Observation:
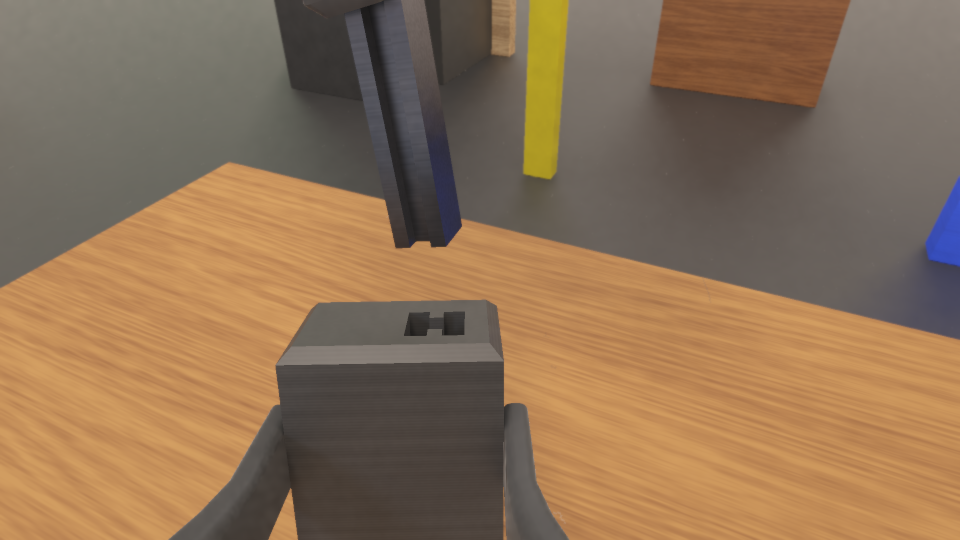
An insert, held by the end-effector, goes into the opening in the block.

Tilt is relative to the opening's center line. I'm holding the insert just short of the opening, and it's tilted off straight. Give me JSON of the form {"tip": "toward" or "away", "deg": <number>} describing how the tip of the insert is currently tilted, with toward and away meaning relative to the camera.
{"tip": "away", "deg": 5}
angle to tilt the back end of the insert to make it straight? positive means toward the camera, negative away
-5°
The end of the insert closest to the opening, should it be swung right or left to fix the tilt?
It should be swung left.
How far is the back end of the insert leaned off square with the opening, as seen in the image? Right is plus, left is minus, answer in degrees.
-8°
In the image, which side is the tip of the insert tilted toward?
Right
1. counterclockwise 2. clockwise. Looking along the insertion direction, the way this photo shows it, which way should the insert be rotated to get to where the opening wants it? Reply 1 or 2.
1
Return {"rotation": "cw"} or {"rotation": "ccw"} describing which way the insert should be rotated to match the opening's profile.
{"rotation": "ccw"}
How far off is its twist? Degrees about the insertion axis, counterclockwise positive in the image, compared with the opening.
-17
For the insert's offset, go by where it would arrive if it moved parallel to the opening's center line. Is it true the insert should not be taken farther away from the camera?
Yes
